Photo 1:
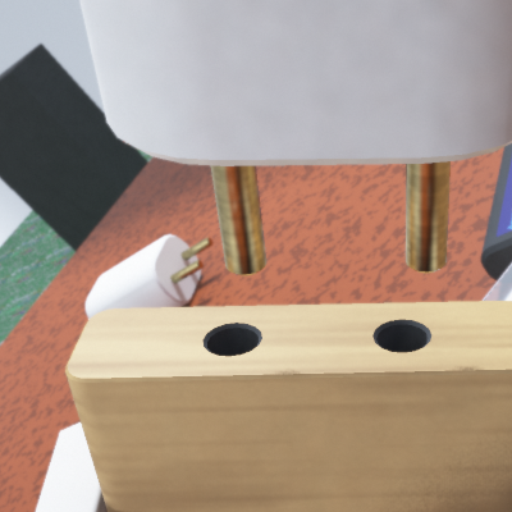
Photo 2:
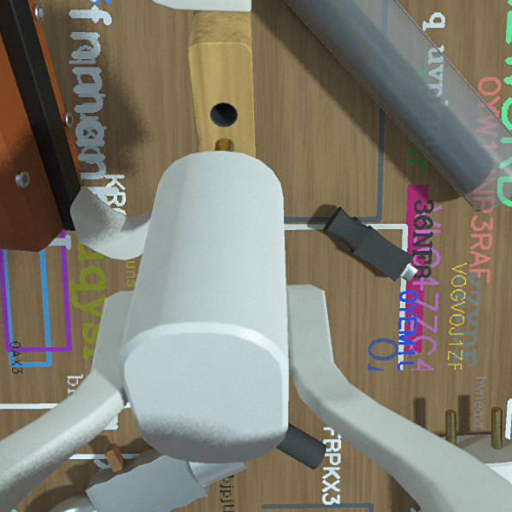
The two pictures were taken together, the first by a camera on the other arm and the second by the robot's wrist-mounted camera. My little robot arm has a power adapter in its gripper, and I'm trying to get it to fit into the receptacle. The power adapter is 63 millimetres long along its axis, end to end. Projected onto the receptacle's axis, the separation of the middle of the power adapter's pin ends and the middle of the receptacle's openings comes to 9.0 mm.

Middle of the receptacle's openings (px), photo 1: (317, 337)
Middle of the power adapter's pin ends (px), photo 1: (336, 266)
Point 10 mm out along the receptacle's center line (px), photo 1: (311, 259)
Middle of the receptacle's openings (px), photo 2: (226, 149)
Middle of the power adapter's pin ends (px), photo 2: (227, 178)
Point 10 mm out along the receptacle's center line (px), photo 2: (225, 172)
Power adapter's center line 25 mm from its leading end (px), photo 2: (221, 249)
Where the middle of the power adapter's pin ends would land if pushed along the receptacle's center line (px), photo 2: (227, 158)
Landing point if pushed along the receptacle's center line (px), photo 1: (340, 335)
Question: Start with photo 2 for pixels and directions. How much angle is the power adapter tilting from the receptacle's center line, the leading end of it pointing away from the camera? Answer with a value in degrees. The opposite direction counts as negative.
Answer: -0.5
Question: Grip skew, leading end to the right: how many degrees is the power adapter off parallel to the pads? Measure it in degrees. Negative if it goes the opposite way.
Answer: 2.0
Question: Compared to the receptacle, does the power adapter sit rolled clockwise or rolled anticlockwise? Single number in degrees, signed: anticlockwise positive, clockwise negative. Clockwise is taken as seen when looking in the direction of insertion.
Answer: 0.0
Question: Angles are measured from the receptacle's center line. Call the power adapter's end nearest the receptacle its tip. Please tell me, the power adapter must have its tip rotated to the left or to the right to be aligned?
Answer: To the left.
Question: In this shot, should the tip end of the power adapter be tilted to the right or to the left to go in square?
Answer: It should be tilted to the left.
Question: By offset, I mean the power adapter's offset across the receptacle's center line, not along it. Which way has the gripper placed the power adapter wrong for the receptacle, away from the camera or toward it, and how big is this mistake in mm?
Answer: Away from the camera, 2.5 mm.
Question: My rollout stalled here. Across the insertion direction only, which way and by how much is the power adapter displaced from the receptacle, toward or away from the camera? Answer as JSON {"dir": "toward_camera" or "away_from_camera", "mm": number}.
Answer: {"dir": "away_from_camera", "mm": 2.5}
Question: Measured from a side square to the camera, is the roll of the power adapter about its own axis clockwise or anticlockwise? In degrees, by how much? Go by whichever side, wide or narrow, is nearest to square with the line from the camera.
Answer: Anticlockwise, 7.6 degrees
